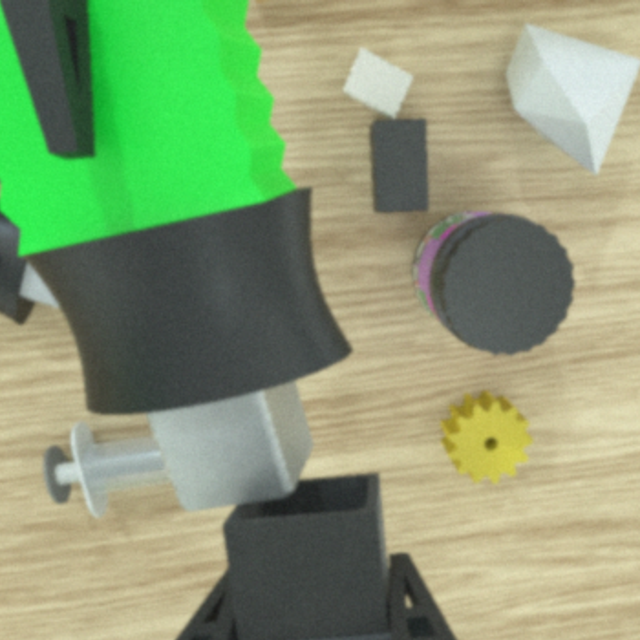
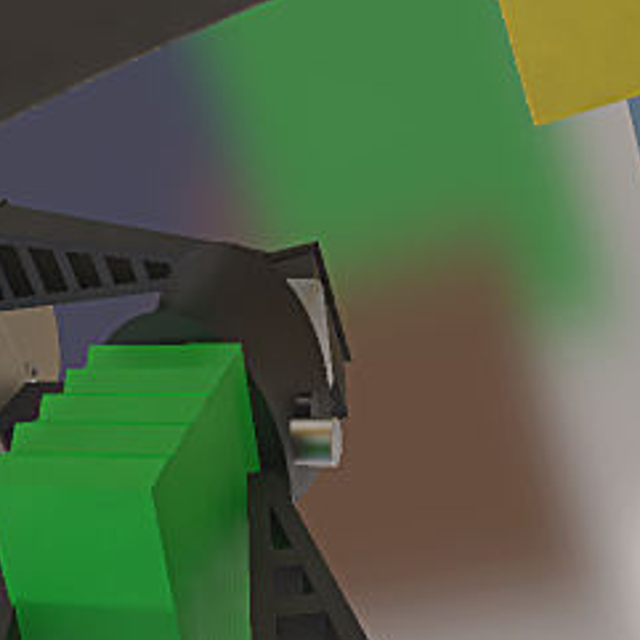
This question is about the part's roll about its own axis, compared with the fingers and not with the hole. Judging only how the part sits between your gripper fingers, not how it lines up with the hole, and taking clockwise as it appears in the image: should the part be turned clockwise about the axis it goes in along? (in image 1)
Yes

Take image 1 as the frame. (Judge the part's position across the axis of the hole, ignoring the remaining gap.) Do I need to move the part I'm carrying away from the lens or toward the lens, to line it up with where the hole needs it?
I need to move it toward the lens.

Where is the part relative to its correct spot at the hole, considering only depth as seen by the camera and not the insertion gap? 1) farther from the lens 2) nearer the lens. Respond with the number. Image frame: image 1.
1

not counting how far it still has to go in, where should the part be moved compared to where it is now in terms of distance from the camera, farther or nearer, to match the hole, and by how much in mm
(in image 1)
nearer, 6.5 mm

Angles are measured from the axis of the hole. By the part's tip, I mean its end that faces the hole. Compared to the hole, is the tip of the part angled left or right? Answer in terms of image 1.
Right.

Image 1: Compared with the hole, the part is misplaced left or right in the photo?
Left

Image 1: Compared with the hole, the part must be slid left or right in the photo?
Right

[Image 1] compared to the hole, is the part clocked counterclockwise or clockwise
clockwise

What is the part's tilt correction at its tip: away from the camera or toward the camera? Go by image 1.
The tip needs 10° toward the camera.
